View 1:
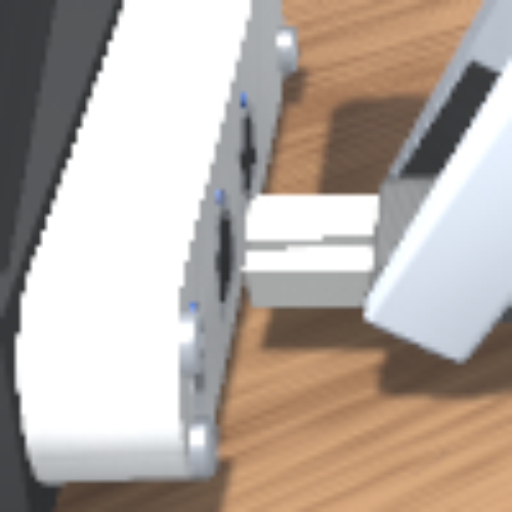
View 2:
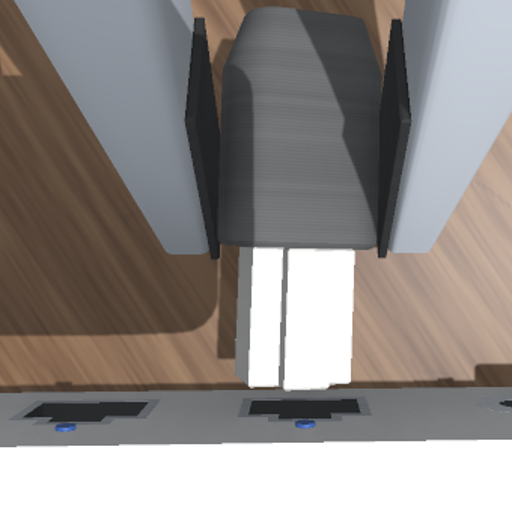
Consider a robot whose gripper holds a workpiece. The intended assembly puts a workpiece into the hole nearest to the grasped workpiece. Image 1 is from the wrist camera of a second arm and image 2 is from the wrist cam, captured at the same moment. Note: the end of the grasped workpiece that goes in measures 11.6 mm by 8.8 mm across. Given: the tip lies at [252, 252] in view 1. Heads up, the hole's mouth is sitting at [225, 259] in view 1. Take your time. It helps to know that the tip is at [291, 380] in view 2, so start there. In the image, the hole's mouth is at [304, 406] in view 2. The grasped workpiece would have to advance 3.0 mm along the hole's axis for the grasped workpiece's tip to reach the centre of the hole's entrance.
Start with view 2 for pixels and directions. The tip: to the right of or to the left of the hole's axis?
left
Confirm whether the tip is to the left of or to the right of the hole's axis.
left
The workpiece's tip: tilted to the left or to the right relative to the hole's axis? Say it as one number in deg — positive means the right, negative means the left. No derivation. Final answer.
-2
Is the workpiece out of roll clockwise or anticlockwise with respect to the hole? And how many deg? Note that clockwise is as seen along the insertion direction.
anticlockwise, 17 deg
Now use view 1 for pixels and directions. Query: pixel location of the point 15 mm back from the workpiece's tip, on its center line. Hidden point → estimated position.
[379, 250]
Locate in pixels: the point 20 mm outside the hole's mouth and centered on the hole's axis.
[396, 254]
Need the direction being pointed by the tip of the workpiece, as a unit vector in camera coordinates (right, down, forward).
[-1.00, 0.01, -0.06]
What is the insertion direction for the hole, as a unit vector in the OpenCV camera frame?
[-1.00, 0.02, -0.09]
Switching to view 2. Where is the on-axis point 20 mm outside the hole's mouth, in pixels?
[304, 228]
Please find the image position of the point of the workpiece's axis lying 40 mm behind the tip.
[303, 27]
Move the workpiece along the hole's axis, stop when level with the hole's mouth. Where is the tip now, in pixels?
[291, 406]
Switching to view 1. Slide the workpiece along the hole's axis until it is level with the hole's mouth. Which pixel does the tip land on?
[227, 253]
